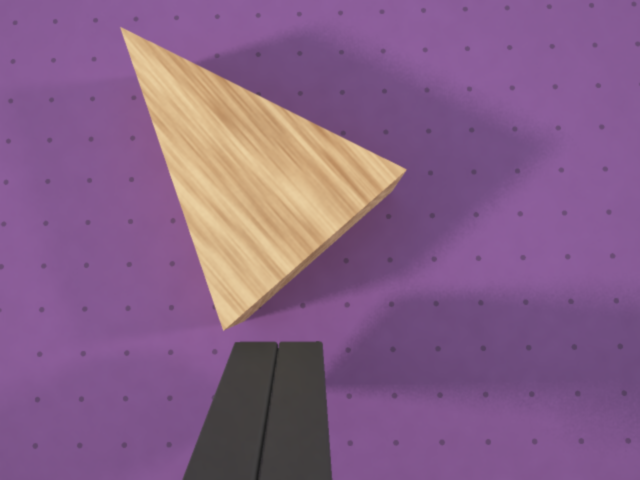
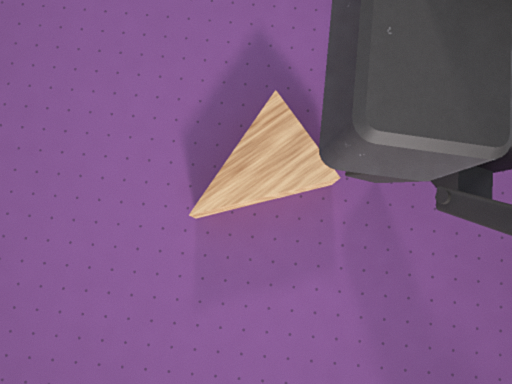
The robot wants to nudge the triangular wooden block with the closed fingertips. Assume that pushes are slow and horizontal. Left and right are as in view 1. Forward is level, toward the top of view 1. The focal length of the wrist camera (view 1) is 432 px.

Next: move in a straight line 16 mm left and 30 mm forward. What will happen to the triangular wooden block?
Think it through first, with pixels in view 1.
The push goes from [281, 379] to [203, 231].
In view 1, it goes mostly up.
The center of mass is at [256, 183].
The push's line passes left of the center of mass.
Pushing up, left of the center of mass, turns it clockwise.
Answer: It slides, and turns clockwise by about 45° (seen from above).
